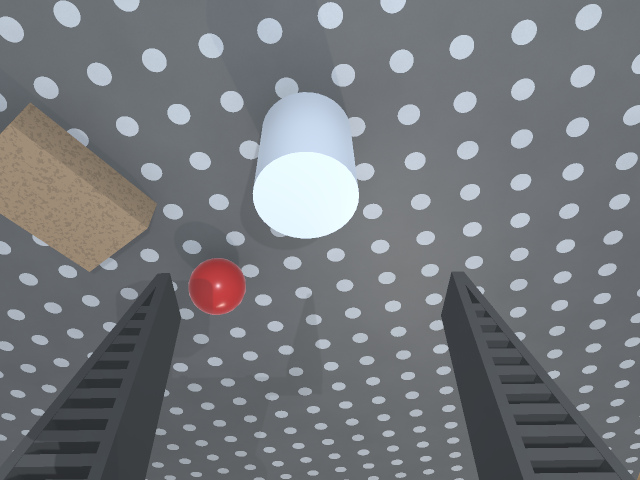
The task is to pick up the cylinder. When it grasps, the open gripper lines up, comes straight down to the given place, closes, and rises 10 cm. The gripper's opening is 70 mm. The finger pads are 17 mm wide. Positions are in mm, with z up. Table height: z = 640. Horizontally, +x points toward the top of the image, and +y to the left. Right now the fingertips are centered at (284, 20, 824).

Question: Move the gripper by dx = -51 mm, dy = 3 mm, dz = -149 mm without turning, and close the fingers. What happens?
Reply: It's held firmly, and lifts cleanly.

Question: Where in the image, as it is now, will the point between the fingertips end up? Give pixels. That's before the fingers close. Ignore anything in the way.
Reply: (305, 160)

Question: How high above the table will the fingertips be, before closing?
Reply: 35 mm

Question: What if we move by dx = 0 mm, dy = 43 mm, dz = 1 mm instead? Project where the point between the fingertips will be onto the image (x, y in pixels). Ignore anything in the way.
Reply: (145, 300)

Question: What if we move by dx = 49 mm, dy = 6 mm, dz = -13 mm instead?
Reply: (282, 92)

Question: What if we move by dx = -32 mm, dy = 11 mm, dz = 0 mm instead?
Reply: (276, 370)

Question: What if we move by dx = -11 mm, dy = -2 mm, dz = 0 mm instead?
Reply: (320, 323)

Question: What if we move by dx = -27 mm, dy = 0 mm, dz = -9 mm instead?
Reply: (312, 336)

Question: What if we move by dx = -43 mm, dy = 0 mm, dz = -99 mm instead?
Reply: (311, 203)

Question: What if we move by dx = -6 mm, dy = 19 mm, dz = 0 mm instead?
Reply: (242, 311)
